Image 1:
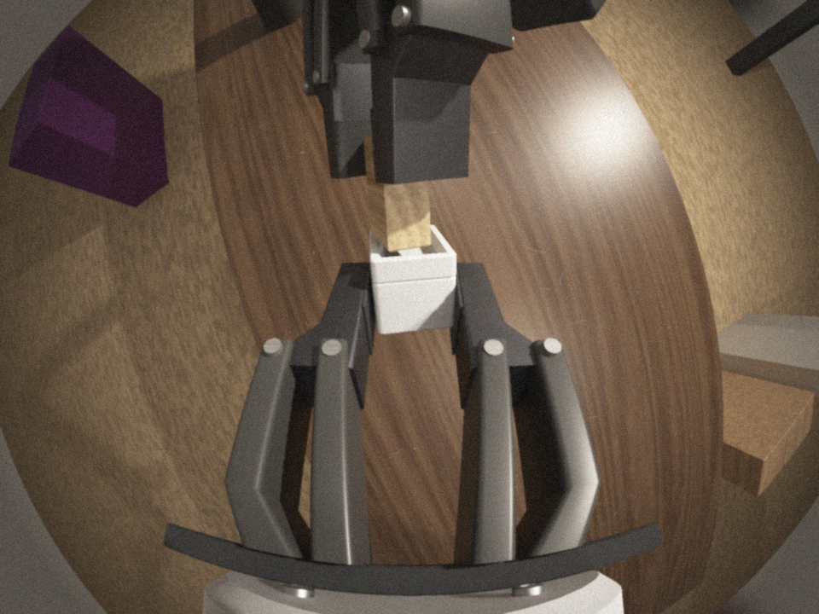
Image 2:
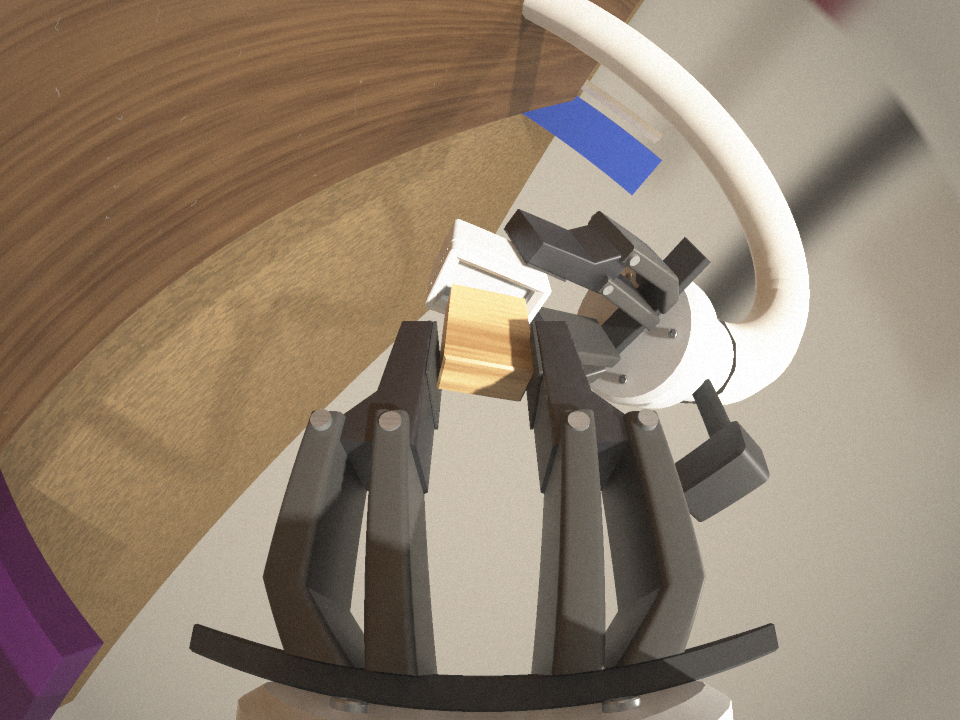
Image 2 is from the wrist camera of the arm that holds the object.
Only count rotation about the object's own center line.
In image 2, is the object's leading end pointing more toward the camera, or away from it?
Away
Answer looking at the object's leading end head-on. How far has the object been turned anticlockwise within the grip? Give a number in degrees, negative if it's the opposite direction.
14.0
